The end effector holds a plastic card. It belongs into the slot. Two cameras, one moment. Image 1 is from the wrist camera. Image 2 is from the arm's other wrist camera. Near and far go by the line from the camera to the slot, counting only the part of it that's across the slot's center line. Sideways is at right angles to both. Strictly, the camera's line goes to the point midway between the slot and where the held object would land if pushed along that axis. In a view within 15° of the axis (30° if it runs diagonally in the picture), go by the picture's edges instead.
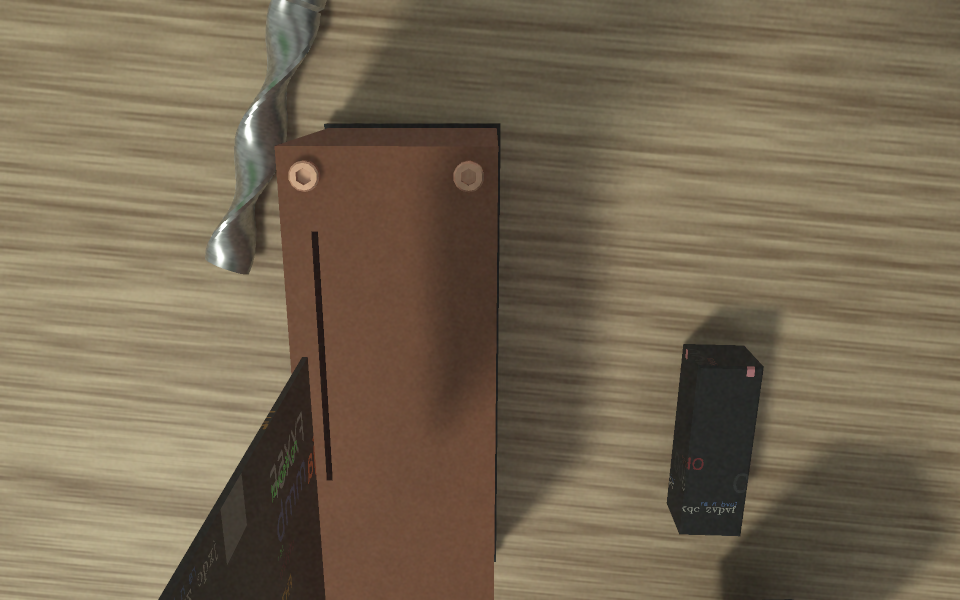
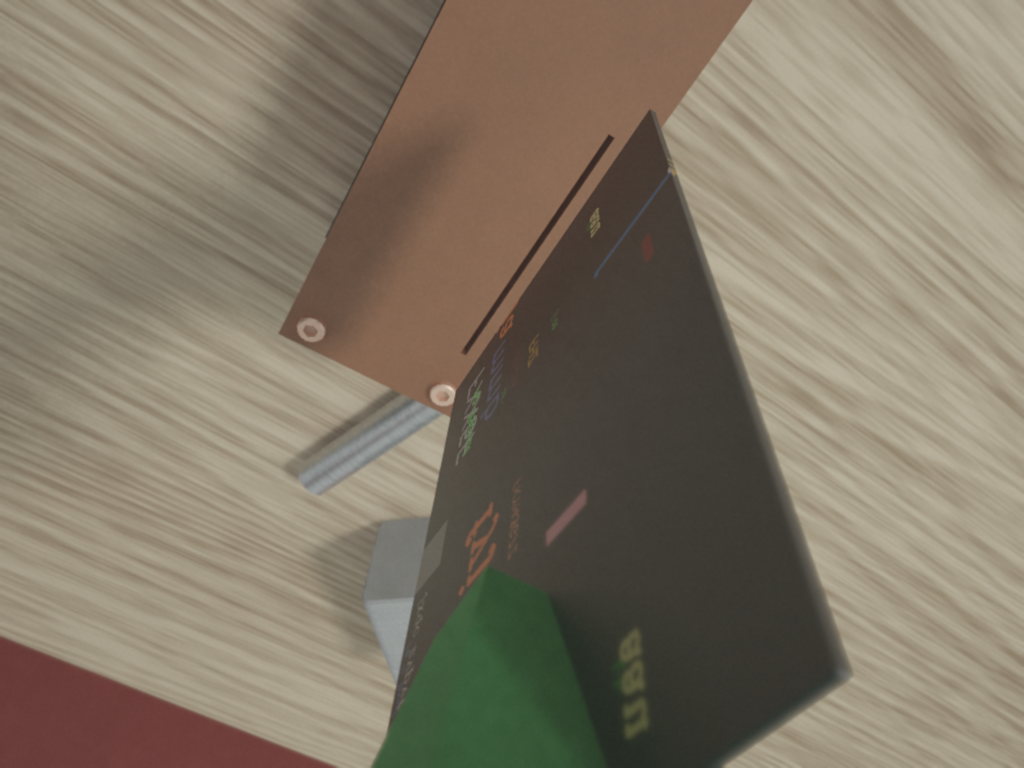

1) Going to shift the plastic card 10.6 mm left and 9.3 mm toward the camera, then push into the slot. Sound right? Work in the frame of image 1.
Yes. It's already straight, so go ahead.
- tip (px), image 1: [316, 507]
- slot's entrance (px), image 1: [322, 362]
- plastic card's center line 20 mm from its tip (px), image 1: [289, 584]
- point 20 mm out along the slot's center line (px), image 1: [298, 403]
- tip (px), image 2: [543, 267]
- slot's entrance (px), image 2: [530, 255]
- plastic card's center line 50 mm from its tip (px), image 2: [532, 493]
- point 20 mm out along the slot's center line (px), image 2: [529, 305]
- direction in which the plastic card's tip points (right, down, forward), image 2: [0.06, -0.56, 0.83]
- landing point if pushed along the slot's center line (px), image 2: [543, 186]
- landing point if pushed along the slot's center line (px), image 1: [351, 420]
